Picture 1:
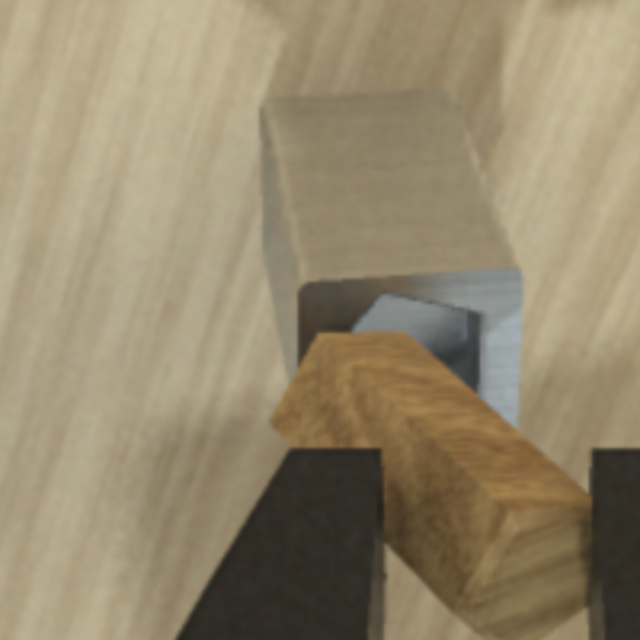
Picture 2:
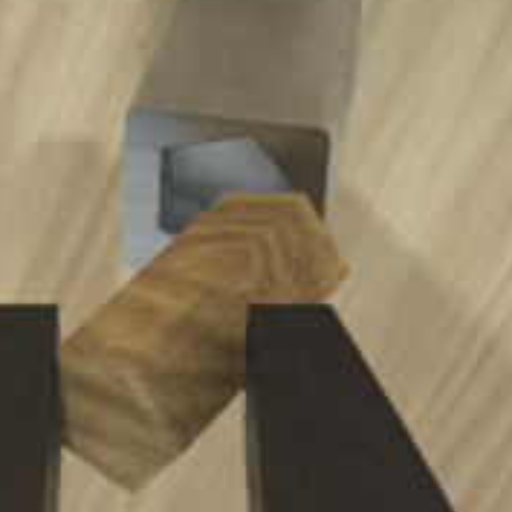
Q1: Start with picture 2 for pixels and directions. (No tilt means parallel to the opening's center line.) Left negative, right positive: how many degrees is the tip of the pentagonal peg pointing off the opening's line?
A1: 21°
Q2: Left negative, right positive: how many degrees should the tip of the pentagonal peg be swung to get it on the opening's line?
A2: -21°
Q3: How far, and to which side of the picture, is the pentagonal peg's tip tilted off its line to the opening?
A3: 21° to the right
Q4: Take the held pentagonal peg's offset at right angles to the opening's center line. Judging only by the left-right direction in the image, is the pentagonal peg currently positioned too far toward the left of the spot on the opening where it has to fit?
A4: No
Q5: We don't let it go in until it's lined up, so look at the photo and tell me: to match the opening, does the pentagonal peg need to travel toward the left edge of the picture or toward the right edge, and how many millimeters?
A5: Toward the left edge, 6.2 mm
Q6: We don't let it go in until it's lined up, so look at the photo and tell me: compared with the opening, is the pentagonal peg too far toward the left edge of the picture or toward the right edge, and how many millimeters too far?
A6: Toward the right edge, 6.2 mm
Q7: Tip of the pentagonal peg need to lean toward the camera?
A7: No
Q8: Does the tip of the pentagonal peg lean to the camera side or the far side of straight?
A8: It leans to the camera side, by 5°.
